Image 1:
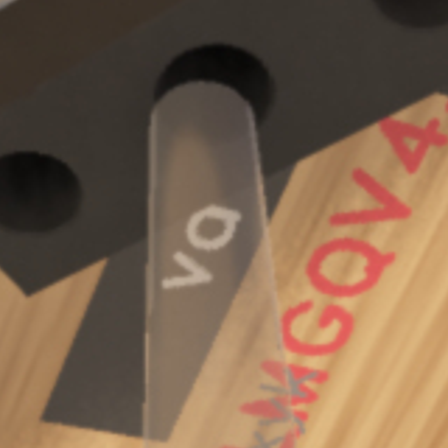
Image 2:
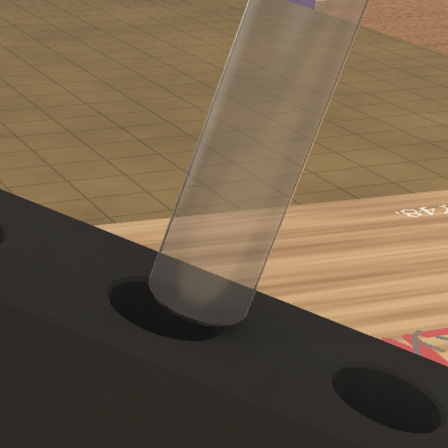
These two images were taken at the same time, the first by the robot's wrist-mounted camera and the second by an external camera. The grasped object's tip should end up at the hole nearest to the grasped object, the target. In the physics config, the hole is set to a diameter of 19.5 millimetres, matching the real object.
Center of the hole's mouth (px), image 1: (215, 94)
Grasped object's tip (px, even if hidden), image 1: (201, 121)
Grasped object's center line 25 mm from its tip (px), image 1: (207, 216)
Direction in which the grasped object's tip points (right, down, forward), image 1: [0.08, -0.51, 0.86]
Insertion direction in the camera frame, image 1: [0.06, -0.52, 0.85]
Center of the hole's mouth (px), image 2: (166, 307)
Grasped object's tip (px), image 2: (196, 300)
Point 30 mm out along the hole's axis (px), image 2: (222, 148)
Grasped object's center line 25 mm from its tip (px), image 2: (244, 171)
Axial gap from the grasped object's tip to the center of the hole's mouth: 2.2 mm
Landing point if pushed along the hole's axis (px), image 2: (192, 311)
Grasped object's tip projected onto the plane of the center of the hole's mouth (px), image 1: (201, 114)
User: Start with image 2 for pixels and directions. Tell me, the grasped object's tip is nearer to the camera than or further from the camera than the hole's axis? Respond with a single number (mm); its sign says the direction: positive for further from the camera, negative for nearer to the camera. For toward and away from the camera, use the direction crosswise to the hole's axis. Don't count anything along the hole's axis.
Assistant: 1.7
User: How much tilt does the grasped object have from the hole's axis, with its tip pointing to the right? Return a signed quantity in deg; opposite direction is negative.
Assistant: -1
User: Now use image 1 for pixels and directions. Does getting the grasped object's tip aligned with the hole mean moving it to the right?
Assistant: Yes
